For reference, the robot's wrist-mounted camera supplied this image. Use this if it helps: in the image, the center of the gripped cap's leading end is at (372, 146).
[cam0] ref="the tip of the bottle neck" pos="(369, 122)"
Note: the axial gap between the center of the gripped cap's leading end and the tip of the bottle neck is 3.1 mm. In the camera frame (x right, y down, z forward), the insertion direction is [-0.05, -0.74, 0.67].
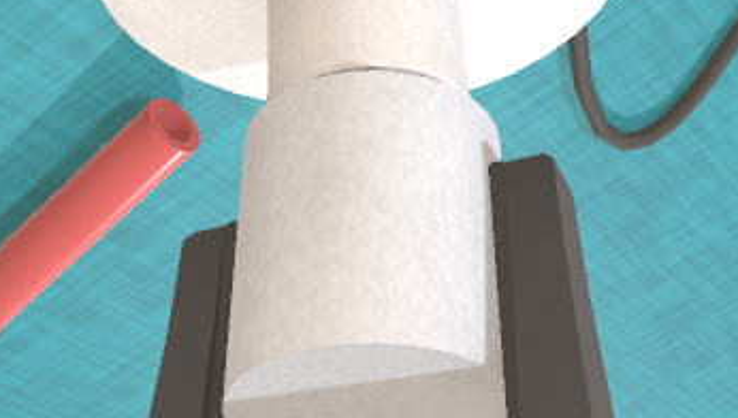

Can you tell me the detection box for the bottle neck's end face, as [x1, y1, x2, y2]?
[267, 64, 471, 175]

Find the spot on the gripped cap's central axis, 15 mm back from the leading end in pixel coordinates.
(371, 296)

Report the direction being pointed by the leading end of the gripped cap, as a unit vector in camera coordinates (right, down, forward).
[0.00, -0.71, 0.71]

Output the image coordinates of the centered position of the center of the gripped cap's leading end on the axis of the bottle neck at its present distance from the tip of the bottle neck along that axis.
(371, 151)

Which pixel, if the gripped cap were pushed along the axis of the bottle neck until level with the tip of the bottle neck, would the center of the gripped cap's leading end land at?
(370, 117)

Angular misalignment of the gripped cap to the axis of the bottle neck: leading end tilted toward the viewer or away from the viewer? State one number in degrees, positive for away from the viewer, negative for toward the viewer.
3

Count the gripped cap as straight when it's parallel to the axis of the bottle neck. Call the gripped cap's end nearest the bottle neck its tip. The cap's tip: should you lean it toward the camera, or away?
toward

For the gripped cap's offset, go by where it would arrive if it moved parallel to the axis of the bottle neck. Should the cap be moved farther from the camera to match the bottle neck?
Yes

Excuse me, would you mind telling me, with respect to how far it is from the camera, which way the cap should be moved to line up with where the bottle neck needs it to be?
Farther from the camera

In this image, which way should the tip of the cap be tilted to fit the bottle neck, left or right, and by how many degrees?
Left, 3 degrees

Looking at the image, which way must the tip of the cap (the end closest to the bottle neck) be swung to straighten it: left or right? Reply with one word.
left

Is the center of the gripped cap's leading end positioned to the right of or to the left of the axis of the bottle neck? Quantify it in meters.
0.0001 m right
